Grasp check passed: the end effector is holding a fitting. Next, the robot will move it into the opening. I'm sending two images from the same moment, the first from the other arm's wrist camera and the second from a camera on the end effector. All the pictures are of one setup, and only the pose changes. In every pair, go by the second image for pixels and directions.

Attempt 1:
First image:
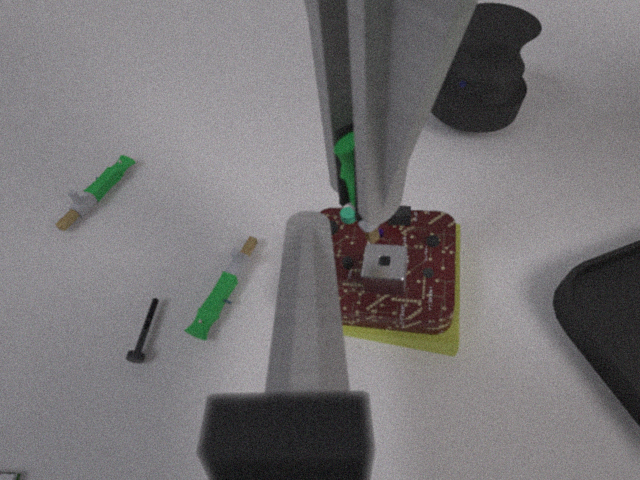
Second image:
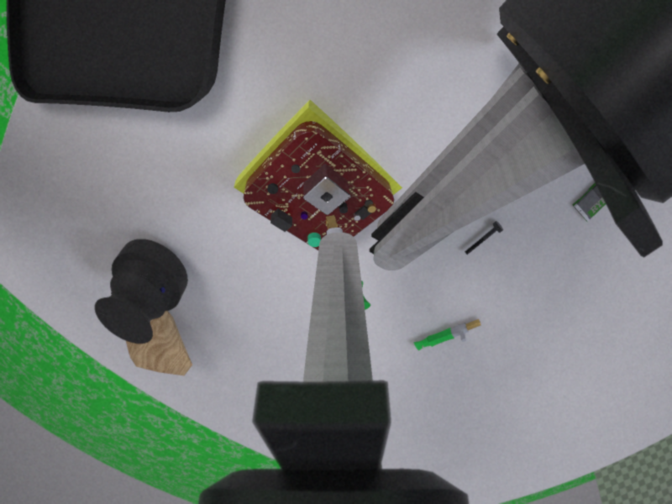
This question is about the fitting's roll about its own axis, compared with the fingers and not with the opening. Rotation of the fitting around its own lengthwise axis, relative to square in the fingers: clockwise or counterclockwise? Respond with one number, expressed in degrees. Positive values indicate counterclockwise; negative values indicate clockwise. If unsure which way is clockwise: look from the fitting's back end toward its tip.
0

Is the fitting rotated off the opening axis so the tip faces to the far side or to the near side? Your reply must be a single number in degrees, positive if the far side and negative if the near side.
4

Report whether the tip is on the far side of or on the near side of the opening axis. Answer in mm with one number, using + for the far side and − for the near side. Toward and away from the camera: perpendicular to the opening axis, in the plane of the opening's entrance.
5
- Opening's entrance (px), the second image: (326, 197)
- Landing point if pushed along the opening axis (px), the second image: (329, 204)

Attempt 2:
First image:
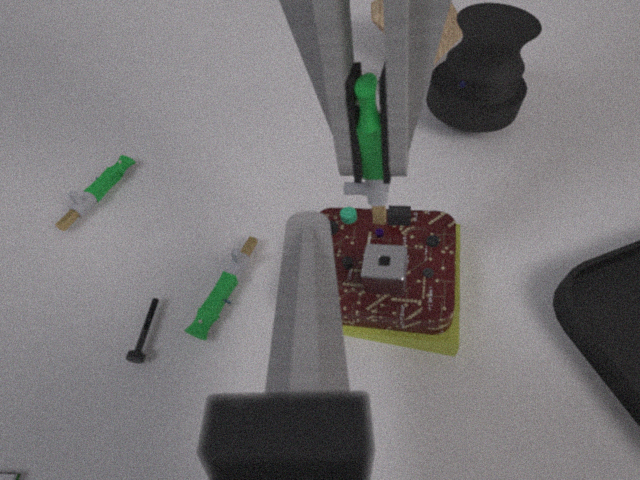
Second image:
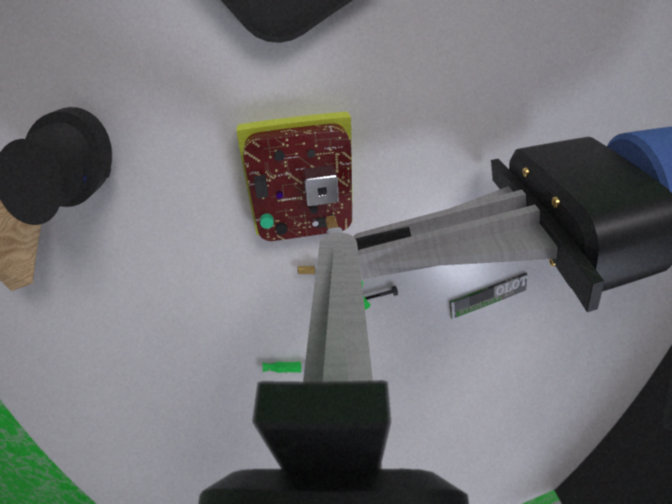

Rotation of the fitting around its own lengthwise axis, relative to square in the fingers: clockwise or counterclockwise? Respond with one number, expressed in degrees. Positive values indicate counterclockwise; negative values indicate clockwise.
0

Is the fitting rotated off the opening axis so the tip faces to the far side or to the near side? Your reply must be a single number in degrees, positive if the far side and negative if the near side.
0

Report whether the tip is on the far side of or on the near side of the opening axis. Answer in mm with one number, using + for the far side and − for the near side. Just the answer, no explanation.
0
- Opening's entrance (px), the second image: (322, 191)
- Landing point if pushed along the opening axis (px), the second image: (322, 191)

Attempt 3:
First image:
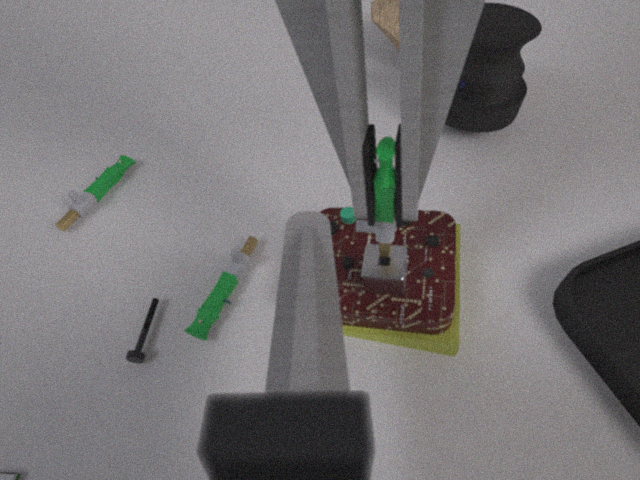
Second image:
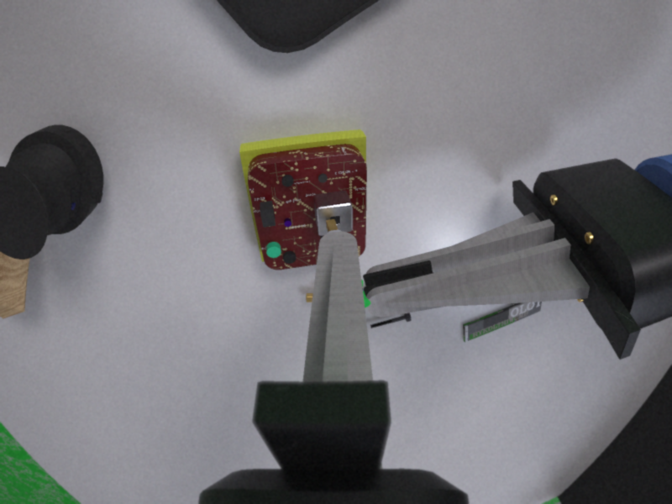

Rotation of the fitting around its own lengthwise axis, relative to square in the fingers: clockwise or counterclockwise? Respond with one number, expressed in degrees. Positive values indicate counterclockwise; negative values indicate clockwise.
-1

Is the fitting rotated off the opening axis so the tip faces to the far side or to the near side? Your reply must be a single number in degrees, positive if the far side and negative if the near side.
4

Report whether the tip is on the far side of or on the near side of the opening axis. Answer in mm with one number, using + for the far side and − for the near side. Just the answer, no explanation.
-1
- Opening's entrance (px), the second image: (335, 220)
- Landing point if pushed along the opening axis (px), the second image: (329, 220)

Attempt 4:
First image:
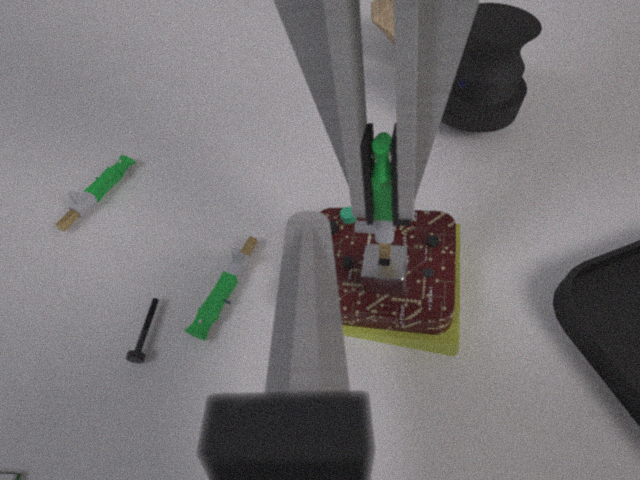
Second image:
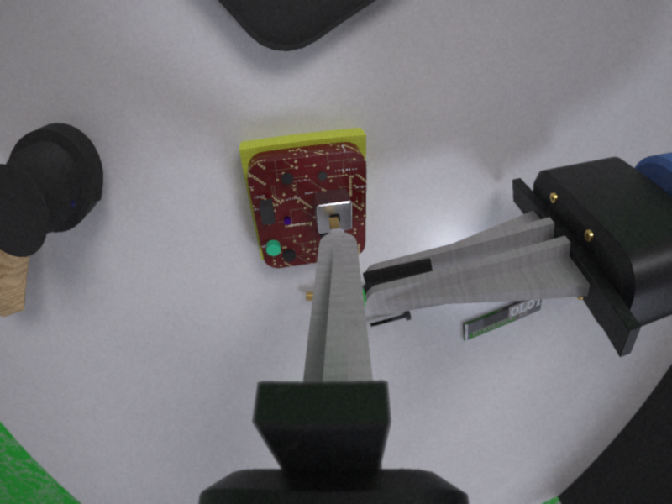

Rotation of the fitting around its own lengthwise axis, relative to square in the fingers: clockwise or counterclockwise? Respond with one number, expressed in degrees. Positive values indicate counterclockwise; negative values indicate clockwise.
0

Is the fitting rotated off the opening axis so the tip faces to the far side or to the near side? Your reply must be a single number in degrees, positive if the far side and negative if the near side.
3

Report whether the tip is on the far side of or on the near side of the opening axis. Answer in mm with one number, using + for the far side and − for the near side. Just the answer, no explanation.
-1
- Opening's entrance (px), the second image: (335, 218)
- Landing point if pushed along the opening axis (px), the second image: (332, 217)

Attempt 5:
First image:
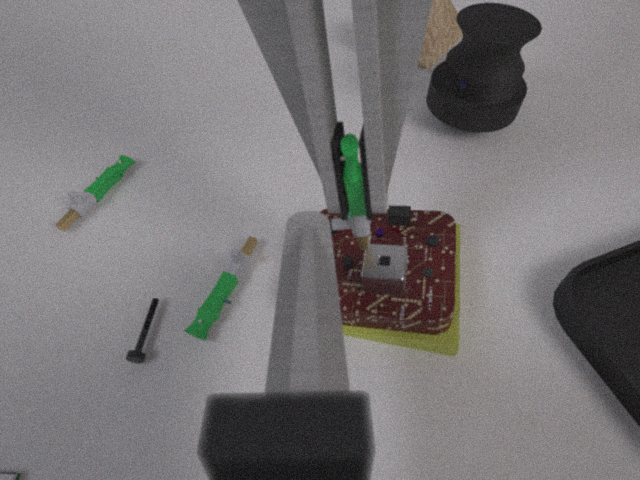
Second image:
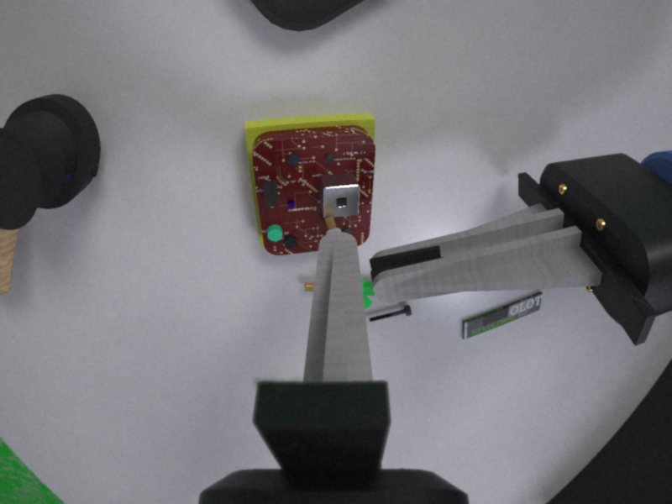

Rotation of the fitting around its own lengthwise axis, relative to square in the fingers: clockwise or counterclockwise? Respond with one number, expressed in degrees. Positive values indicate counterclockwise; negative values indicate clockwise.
8

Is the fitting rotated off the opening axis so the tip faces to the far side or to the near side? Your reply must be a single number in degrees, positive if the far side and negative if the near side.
1

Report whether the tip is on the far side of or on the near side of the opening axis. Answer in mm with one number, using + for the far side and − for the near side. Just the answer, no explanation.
7
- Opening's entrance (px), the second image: (341, 202)
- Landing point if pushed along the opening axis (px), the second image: (328, 219)

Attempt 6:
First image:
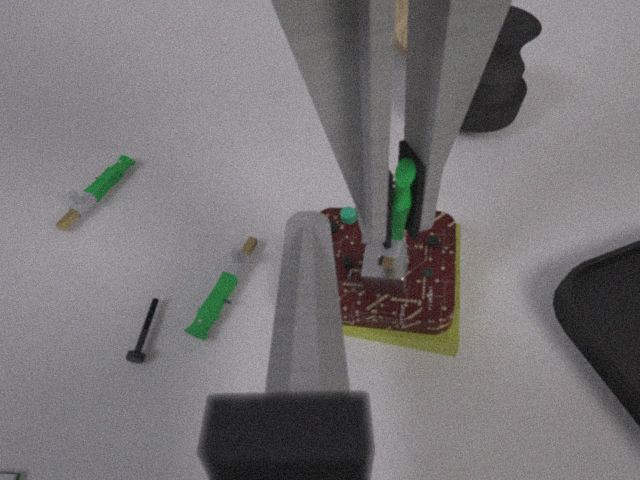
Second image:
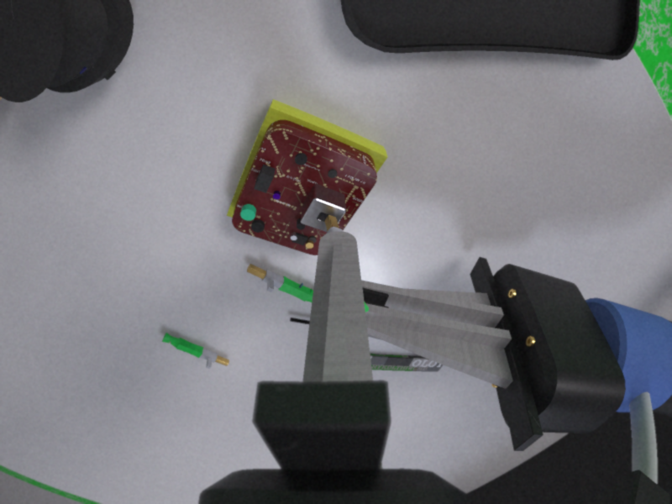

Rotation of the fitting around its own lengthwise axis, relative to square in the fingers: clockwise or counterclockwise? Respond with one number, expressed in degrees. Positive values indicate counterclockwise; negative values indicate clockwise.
-32

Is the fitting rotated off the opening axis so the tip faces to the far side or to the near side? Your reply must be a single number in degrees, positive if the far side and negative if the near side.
5

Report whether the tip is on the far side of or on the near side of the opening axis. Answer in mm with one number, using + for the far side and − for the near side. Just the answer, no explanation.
-1
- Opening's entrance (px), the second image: (323, 217)
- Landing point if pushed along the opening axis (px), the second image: (330, 216)
